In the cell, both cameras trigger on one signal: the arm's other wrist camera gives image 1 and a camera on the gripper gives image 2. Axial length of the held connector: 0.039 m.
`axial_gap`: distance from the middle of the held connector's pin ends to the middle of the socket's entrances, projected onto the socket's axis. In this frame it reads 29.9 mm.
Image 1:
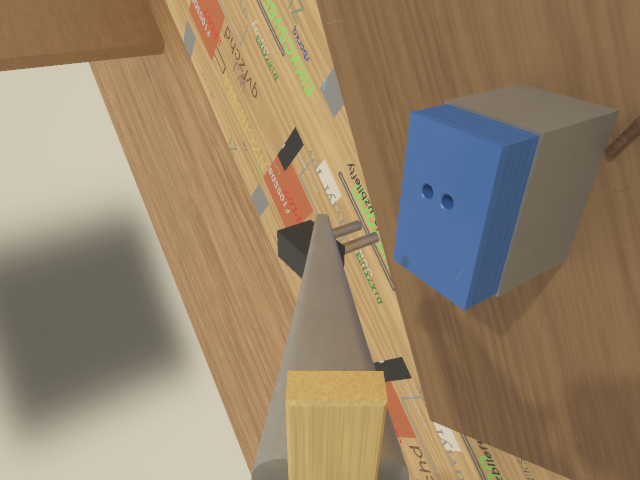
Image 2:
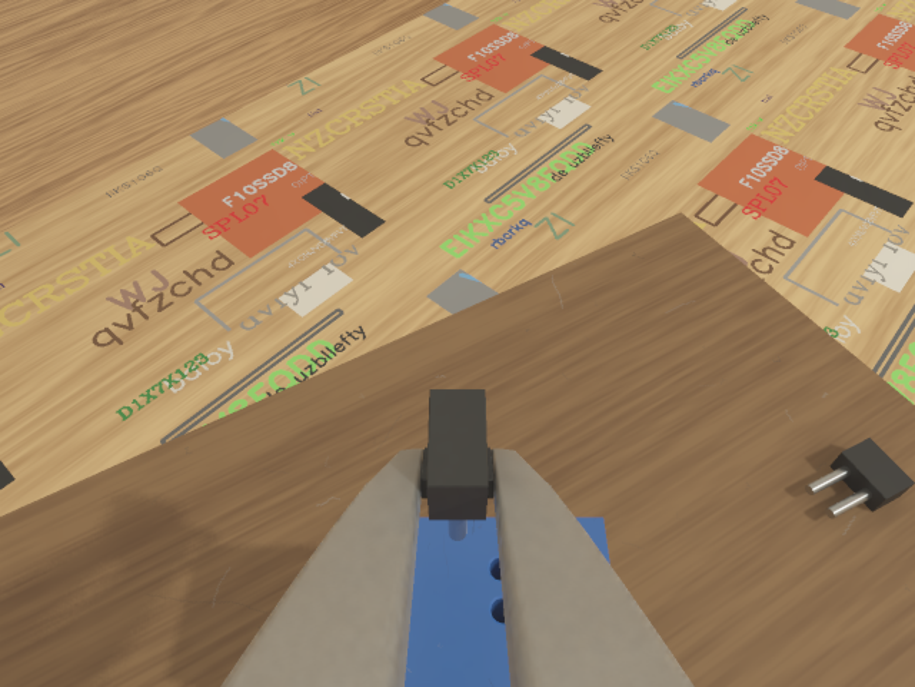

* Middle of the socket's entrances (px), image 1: [436, 197]
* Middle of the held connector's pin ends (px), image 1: [367, 230]
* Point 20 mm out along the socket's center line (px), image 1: [402, 208]
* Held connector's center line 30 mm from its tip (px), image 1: [310, 251]
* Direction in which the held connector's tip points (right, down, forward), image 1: [0.83, -0.29, 0.48]
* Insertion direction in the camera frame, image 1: [0.83, -0.29, 0.48]
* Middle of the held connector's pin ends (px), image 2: [457, 510]
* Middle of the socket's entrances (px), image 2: [502, 588]
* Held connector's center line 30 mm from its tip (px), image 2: [457, 454]
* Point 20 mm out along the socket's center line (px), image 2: [506, 562]
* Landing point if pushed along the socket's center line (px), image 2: [457, 554]
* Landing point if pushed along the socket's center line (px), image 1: [416, 213]

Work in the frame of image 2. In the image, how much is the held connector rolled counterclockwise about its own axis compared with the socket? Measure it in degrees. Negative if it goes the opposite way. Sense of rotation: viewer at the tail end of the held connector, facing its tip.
0

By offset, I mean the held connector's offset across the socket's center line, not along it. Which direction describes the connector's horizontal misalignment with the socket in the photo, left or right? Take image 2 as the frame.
Left

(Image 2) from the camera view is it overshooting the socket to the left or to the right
to the left

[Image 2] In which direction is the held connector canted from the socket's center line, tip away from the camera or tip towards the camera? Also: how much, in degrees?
0 degrees

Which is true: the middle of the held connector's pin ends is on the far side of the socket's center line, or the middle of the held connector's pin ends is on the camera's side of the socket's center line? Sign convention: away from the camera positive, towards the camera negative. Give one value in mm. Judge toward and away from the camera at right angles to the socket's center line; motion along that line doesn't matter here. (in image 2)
9.0

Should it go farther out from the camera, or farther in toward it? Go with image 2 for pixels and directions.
Farther in toward the camera, 9.0 mm.
